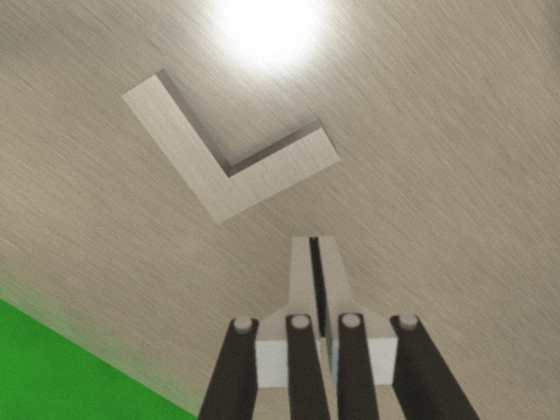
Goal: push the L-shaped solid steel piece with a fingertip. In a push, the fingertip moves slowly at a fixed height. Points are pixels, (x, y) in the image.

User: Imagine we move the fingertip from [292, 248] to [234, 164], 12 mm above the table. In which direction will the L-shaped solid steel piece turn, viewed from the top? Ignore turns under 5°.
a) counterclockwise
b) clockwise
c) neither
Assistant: c
